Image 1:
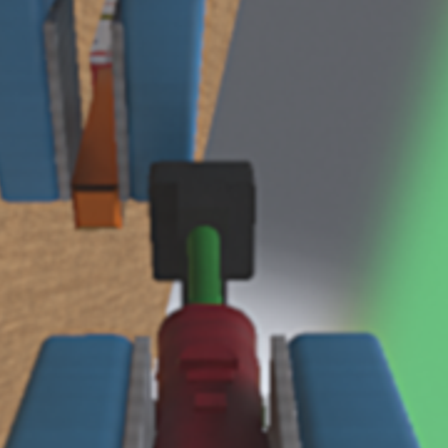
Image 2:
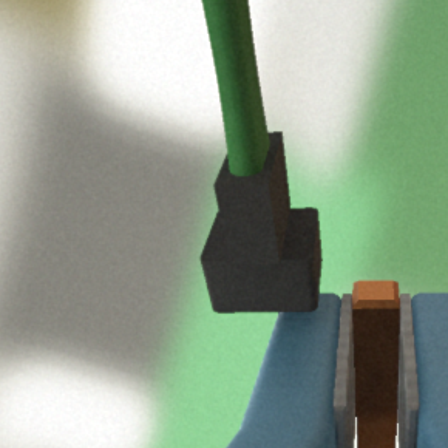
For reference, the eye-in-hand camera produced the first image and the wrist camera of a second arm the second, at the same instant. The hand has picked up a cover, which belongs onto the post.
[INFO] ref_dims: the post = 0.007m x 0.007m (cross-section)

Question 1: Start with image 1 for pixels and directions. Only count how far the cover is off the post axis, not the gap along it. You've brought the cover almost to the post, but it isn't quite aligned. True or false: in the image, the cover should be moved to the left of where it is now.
True
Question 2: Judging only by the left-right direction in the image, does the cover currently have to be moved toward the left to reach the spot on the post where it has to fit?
Yes
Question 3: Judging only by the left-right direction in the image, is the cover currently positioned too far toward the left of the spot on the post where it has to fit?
No
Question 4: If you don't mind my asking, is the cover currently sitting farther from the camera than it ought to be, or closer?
closer
